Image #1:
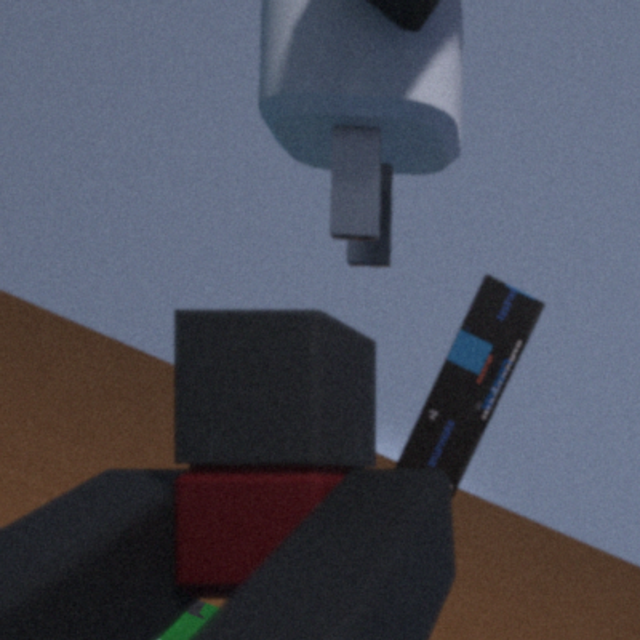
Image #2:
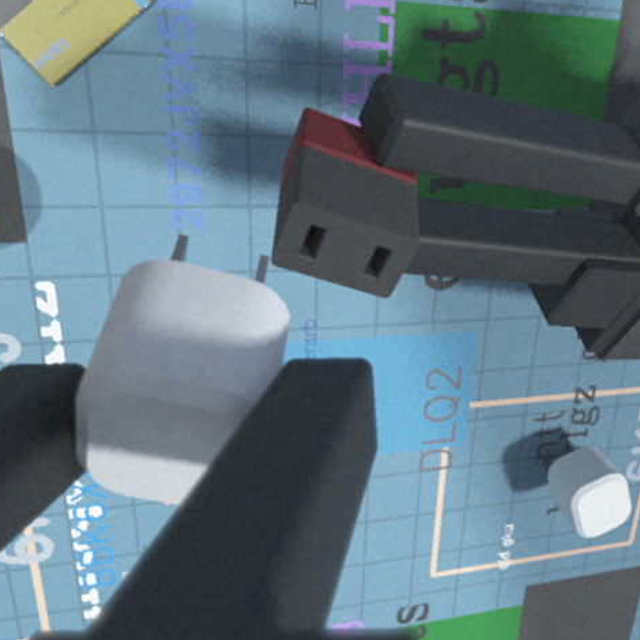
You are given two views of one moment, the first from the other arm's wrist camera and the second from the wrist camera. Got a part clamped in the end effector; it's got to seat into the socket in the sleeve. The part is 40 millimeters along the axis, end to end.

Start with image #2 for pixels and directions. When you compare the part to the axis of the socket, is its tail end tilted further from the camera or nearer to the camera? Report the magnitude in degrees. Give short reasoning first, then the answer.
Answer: If it were straight, the part would be seen about 43° from end-on
It's seen about 42° from end-on
Its tail end leans 43 - 42 = 1° nearer to the camera, so its tip points further from the camera
=> 1 deg nearer

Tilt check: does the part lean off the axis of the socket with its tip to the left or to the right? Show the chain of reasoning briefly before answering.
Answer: Tip at (223, 258)
30 mm back along its center line: (184, 399)
If it were straight, that would be at (197, 403)
The difference has a component of 12.9 px to the left
At about 7.55 px/mm, that's 12.9 / 7.55 = 1.7 mm
Its tail end leans asin(1.7 / 30) = 3° that way, so its tip points to the right
=> right

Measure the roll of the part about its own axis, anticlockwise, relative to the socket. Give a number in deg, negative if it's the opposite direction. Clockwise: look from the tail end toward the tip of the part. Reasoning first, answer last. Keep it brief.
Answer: Across its tip, its midline runs from (177, 247) to (266, 269)
Matched to the socket, that would run from (178, 243) to (265, 272)
So it's rolled about 6° anticlockwise
=> 6

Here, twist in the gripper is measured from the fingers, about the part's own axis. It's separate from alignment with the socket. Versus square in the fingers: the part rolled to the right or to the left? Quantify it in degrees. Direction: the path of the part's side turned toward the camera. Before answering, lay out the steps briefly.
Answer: Across its tip, its midline runs from (177, 247) to (266, 269)
Square in the fingers, that would run from (179, 259) to (266, 256)
So it's rolled about 21° to the right
=> 21 deg right

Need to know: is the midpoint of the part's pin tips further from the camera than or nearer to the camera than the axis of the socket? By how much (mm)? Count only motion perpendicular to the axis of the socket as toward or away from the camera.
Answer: 7.9 mm nearer
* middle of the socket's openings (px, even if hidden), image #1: (284, 327)
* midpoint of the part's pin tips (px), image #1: (362, 253)
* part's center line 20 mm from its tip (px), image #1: (365, 116)
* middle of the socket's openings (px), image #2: (344, 253)
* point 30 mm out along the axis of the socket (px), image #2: (340, 377)
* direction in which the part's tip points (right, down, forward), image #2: [-0.01, -0.76, 0.65]
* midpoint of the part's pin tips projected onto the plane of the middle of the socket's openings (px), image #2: (232, 203)
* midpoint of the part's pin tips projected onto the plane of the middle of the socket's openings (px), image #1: (362, 352)
